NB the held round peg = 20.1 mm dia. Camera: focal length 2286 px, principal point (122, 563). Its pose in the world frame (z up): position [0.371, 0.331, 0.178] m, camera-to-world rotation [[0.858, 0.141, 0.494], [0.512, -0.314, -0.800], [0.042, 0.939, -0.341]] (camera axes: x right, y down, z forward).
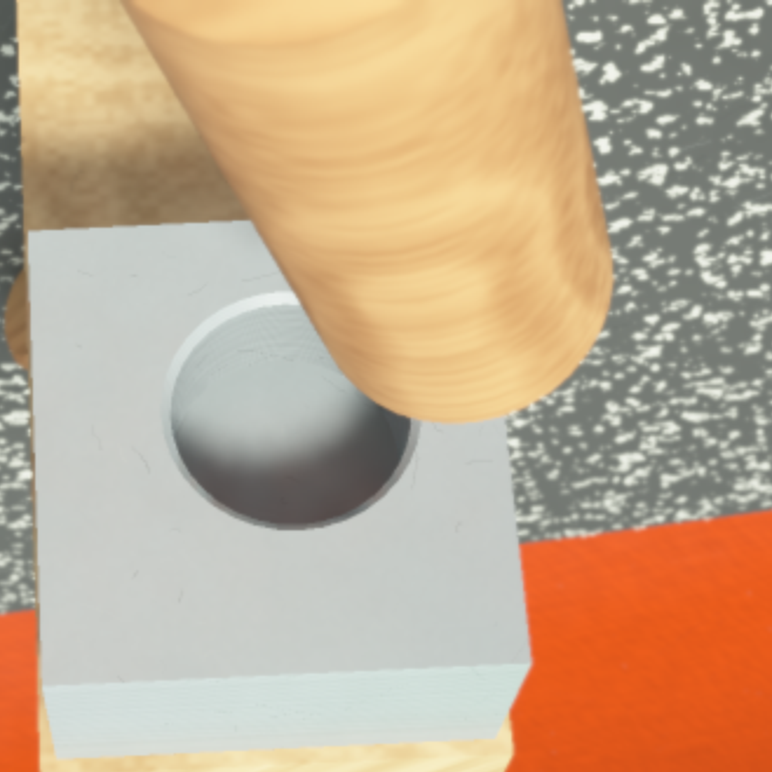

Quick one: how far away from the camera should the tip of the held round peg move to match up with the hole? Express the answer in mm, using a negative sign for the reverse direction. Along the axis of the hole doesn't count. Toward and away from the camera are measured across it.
+7
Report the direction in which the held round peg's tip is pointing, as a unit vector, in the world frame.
[0.73, -0.68, -0.09]
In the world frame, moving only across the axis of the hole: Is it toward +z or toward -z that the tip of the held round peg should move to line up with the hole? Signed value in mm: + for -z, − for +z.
+9
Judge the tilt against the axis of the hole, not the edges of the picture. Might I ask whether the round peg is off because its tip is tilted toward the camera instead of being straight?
No
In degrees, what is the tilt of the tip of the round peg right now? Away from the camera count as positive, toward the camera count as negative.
+9°
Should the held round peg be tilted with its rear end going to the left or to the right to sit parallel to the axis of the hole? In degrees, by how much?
13 degrees right
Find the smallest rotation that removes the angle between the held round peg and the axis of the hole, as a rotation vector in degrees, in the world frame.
[-5, -3, -15]
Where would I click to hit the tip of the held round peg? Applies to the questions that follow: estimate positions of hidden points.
(464, 290)
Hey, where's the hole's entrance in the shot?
(290, 408)
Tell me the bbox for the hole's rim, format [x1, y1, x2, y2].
[170, 300, 411, 520]
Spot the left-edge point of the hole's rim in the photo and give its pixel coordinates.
(172, 388)
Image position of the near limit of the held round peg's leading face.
(449, 402)
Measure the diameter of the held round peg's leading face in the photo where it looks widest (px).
240
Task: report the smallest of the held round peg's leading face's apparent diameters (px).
219
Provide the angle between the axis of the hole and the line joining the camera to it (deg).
24
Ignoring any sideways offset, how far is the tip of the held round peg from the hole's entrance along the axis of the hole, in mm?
40 mm
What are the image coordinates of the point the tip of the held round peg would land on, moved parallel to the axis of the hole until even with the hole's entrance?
(410, 503)
